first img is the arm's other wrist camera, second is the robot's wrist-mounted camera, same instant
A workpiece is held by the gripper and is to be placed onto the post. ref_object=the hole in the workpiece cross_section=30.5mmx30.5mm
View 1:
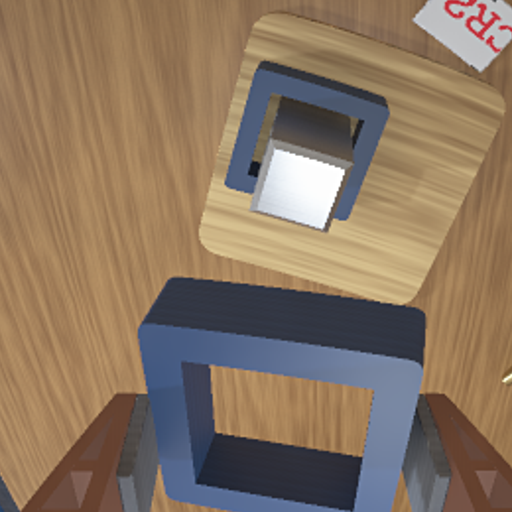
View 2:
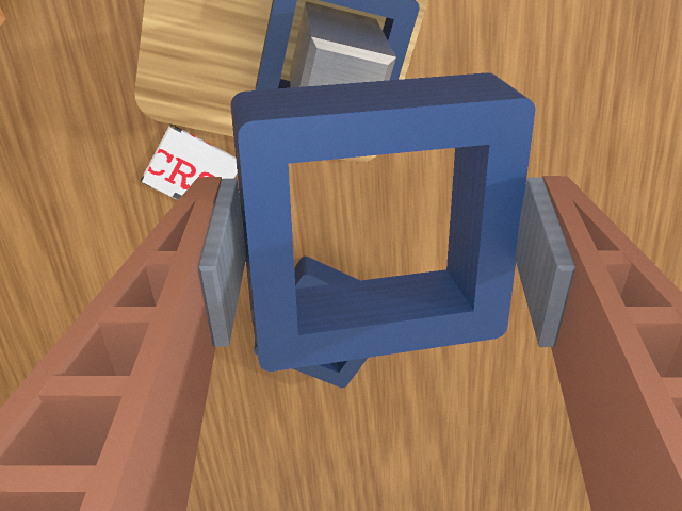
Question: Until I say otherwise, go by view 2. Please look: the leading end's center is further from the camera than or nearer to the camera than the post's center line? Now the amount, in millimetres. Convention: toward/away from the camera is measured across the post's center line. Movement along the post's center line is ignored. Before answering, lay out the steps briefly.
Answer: View 2: leading end at (368, 205), post at (343, 91)
View 1: leading end at (290, 388), post at (299, 190)
Let g be the gap along the axis, d the offset away from view 2's camera, and s the offset to the right in view 2
s ≈ -0.8 mm
In view 2 it looks 19.9 mm out along the axis: 0.32 g + 0.95 d + 0.01 s = 19.9
In view 1 it looks 36.2 mm out along the axis: 0.4 g - 0.88 d + 0.27 s = 36.2
Solving: g = 78.8 mm, d = -5.6 mm
Answer: Nearer, 5.6 mm
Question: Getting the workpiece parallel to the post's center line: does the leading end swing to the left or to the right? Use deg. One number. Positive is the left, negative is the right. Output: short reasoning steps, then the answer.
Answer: Leading end at (368, 205)
10 mm back along its center line: (383, 232)
If it were straight, that would be at (375, 233)
The difference has a component of 8.0 px to the right
At about 6.17 px/mm, that's 8.0 / 6.17 = 1.3 mm
Its back end leans asin(1.3 / 10) = 7° that way, so its leading end points to the left
Answer: -7
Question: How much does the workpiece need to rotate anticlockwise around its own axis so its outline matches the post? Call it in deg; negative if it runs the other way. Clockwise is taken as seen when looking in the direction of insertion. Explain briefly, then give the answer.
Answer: Across its leading end, its midline runs from (241, 219) to (487, 192)
Matched to the post, that would run from (243, 187) to (480, 221)
So it's rolled about 15° anticlockwise
Answer: -15
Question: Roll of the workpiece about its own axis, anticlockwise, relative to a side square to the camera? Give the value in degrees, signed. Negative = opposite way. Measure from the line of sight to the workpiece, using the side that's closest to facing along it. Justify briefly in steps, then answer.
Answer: Across its leading end, its midline runs from (241, 219) to (487, 192)
Square to the camera, that would run from (258, 266) to (480, 143)
So it's rolled about 26° clockwise
Answer: -26
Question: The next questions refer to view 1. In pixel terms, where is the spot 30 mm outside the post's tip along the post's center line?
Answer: (294, 239)
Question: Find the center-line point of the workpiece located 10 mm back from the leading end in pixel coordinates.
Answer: (279, 425)
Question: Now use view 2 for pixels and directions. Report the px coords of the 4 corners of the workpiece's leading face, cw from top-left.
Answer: (229, 91), (499, 71), (477, 294), (252, 325)
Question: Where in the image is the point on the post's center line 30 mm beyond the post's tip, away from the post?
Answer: (353, 131)
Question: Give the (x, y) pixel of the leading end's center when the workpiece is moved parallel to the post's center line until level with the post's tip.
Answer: (336, 73)
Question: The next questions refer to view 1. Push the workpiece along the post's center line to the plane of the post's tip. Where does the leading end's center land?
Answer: (306, 206)
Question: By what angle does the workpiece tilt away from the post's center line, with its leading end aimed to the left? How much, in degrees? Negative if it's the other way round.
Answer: -7
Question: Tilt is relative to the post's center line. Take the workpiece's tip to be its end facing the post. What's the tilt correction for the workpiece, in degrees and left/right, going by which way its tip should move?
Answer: 7° left
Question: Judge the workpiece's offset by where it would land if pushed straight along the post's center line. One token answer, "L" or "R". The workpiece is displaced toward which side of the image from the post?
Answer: R
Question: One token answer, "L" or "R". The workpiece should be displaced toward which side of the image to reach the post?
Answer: L
